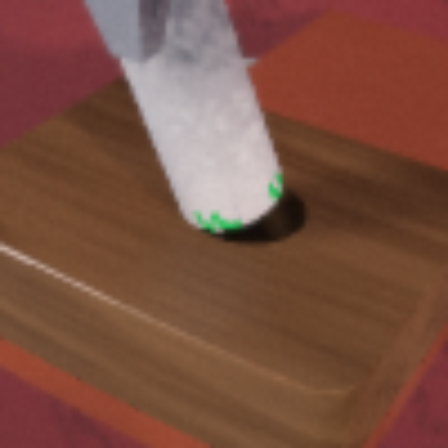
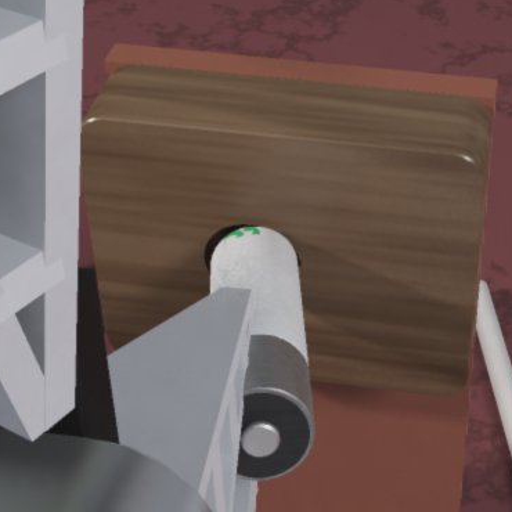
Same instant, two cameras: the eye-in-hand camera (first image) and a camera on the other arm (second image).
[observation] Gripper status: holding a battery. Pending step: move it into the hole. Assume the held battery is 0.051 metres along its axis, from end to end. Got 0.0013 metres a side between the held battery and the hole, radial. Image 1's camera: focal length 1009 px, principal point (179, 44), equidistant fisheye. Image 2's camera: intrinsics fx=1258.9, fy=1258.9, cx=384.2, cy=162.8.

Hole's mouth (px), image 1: (246, 208)
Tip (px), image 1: (232, 195)
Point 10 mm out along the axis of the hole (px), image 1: (252, 146)
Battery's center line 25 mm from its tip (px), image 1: (176, 42)
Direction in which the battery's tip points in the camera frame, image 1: [0.30, 0.83, 0.47]
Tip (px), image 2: (254, 264)
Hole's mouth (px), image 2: (252, 263)
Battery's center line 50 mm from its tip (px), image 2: (260, 436)
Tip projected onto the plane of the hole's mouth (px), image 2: (258, 253)
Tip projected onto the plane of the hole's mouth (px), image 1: (231, 213)
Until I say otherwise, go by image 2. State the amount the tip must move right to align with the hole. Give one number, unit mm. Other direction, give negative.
-0.4
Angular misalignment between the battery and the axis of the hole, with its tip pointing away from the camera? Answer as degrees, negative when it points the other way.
+19
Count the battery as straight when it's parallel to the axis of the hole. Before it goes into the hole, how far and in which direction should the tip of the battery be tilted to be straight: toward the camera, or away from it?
19° toward the camera
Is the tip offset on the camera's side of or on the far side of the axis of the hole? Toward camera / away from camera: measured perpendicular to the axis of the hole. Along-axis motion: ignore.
Camera's side
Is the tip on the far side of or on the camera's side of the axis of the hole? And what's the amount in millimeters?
Camera's side, 2.5 mm
